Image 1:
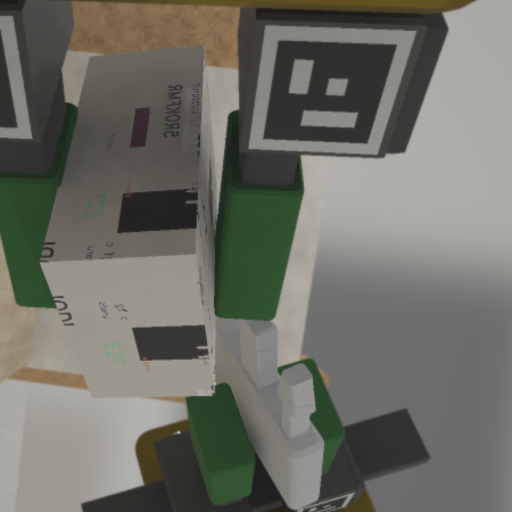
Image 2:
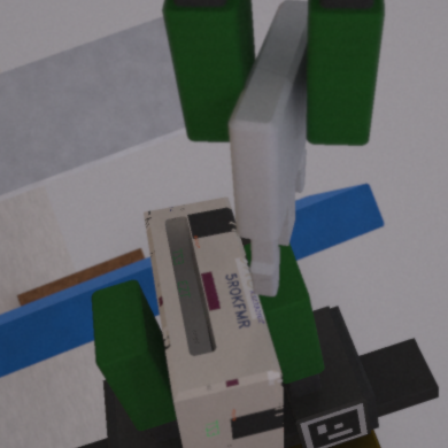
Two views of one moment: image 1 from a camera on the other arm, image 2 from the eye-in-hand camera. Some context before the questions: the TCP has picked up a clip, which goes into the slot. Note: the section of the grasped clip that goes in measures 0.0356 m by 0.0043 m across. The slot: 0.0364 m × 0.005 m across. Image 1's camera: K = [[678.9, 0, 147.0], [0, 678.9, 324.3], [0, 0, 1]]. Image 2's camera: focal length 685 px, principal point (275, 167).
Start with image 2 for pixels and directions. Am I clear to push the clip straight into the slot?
No. Turn the clip 26° anticlockwise, as seen from its back end. Shift the clip 19.3 mm to the left and 3.8 mm toward the viewer. Then slide it straight in.
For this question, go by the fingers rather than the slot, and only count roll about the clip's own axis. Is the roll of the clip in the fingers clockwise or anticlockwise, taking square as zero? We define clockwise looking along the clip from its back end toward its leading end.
Clockwise
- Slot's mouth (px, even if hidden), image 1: (145, 293)
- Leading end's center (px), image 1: (257, 317)
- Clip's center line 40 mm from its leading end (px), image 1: (262, 430)
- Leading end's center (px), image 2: (281, 233)
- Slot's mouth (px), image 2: (188, 279)
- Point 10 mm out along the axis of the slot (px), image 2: (182, 244)
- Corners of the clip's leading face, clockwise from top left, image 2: (286, 179), (305, 182), (275, 297), (252, 293)
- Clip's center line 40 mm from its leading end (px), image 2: (278, 61)
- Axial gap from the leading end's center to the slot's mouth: 6.9 mm
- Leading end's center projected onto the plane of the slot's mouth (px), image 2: (281, 256)
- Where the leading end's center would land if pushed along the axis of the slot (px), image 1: (256, 292)
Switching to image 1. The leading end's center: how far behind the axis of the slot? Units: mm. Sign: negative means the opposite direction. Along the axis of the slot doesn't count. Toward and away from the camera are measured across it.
-3.4
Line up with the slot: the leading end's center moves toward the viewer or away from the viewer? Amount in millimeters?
Away, 3.4 mm
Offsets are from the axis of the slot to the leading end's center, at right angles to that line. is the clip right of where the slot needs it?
yes
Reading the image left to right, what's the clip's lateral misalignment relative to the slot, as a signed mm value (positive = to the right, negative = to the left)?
+19.4 mm
